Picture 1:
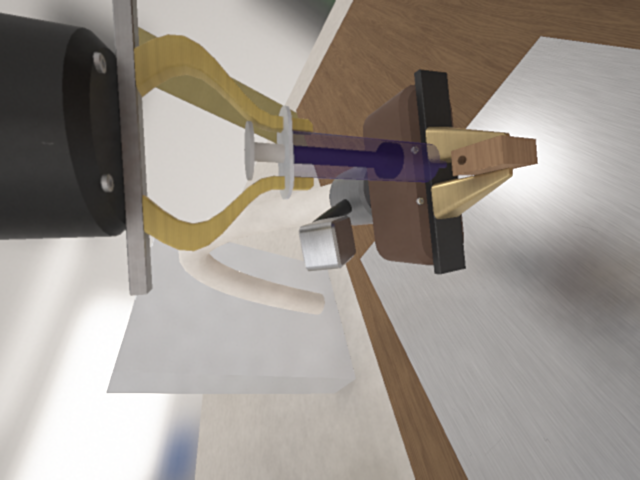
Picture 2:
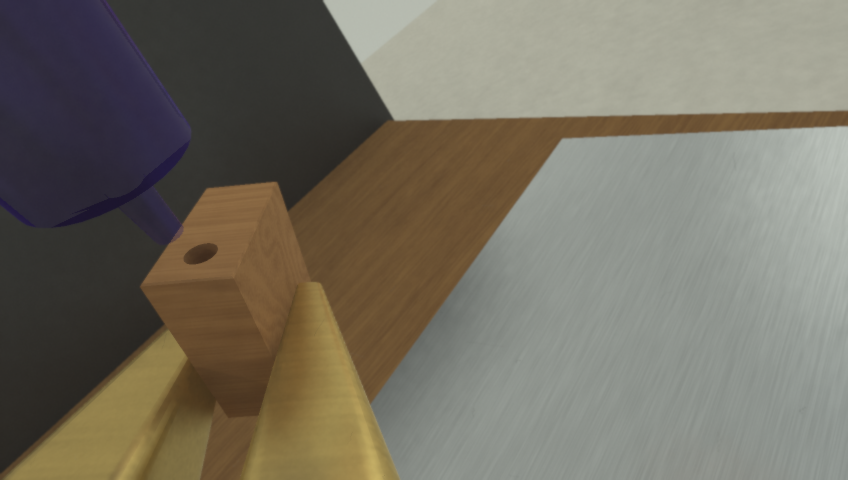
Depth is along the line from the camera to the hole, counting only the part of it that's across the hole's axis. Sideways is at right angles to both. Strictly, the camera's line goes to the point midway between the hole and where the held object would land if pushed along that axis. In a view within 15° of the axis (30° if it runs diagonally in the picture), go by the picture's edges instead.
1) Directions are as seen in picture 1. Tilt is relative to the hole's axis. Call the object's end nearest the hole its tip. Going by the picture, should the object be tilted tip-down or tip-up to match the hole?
tip-up
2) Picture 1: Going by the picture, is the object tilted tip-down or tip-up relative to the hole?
tip-down
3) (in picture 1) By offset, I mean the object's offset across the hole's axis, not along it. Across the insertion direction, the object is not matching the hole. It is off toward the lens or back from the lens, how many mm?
Back from the lens, 4.9 mm.
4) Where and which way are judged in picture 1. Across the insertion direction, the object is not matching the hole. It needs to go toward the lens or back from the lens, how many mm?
Toward the lens, 4.9 mm.
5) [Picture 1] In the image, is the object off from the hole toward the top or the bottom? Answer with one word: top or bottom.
bottom
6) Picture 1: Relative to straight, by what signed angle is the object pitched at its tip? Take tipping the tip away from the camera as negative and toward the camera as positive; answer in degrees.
+11°
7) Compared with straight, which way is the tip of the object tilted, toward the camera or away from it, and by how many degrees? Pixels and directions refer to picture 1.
Toward the camera, 11°
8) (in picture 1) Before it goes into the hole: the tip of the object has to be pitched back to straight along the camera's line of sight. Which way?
Away from the lens
